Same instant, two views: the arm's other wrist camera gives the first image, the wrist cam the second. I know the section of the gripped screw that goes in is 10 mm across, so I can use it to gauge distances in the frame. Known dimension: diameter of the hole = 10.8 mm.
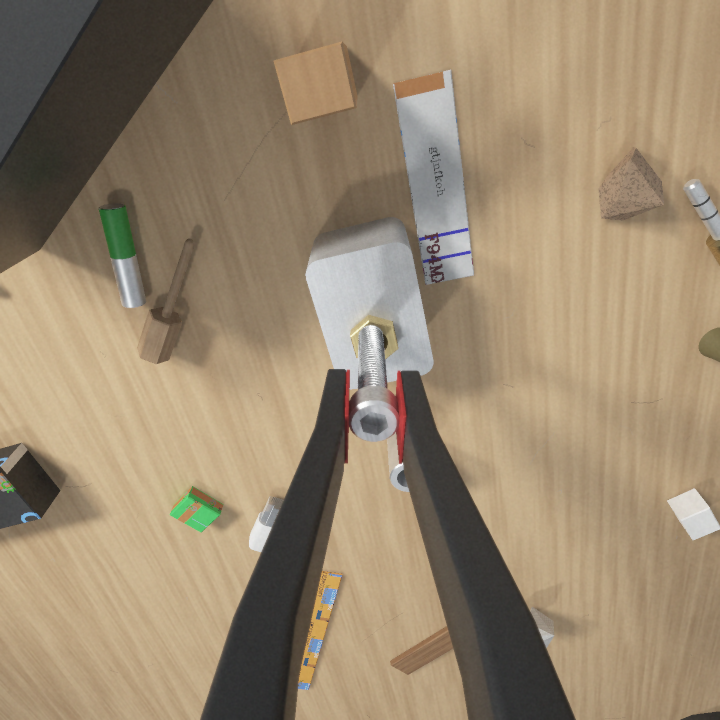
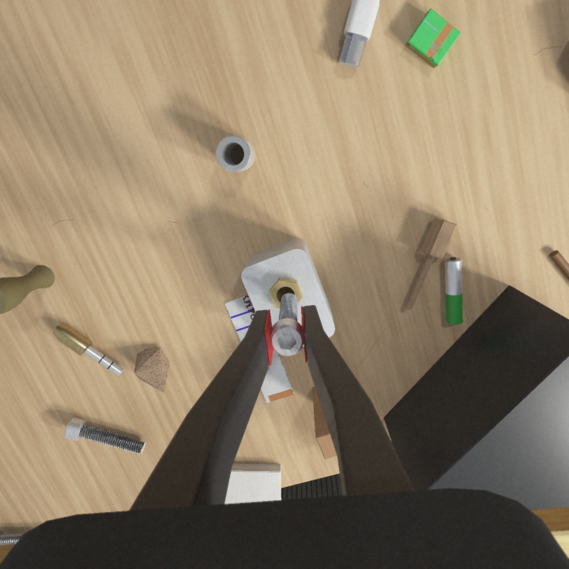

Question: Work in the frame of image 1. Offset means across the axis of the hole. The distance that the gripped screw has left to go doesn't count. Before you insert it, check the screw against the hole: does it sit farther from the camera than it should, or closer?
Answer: Closer

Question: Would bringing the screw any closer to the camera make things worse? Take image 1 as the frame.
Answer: Yes

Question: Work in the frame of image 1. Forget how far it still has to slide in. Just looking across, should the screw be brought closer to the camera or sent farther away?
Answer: farther away

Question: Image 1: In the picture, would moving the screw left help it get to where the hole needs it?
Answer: No

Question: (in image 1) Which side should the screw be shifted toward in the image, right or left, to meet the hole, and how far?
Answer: Right, 1.4 mm
